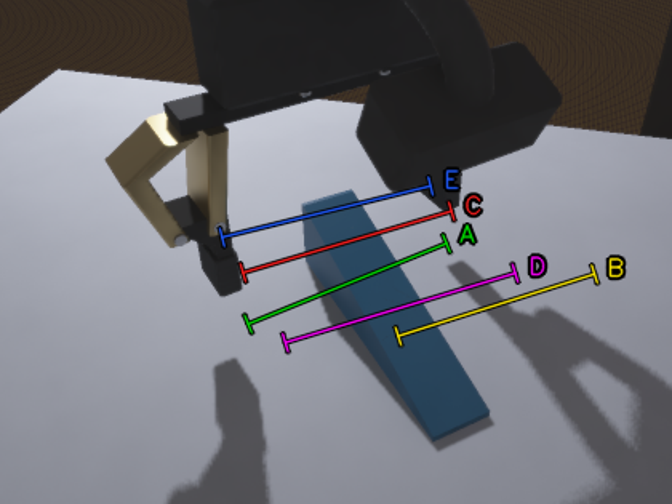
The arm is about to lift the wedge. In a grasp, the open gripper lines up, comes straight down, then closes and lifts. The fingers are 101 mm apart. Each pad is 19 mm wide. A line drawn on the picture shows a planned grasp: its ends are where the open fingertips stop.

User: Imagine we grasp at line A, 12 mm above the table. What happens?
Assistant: It's held firmly, and lifts cleanly.
